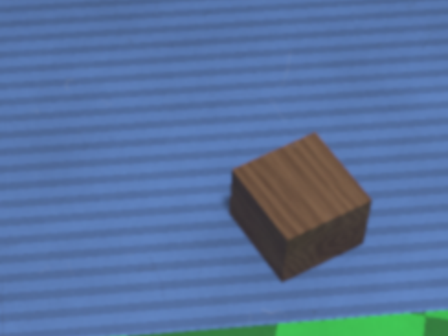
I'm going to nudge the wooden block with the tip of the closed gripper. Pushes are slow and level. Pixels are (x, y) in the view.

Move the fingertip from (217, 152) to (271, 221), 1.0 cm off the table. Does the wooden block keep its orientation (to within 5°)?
No
